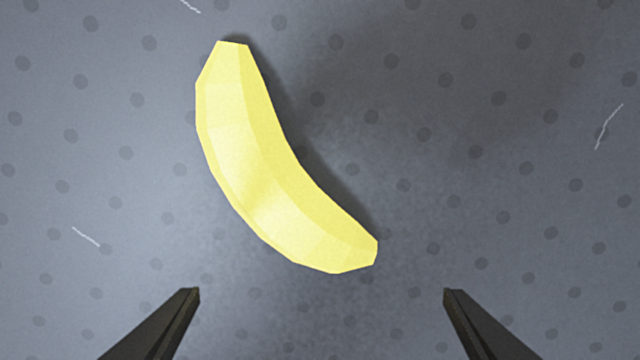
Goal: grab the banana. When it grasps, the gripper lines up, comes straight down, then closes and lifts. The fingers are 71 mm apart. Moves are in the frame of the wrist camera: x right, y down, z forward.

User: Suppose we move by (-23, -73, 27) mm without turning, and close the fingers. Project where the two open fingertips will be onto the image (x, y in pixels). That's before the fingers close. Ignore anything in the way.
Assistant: (157, 68) and (357, 69)

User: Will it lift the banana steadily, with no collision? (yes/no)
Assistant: no

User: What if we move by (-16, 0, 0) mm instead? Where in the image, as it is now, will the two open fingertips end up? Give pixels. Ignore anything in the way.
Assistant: (145, 294) and (388, 295)

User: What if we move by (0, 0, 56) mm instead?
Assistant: (236, 259) and (404, 260)

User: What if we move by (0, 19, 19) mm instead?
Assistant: (215, 336) and (426, 337)

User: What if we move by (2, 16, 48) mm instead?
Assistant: (236, 303) and (413, 304)
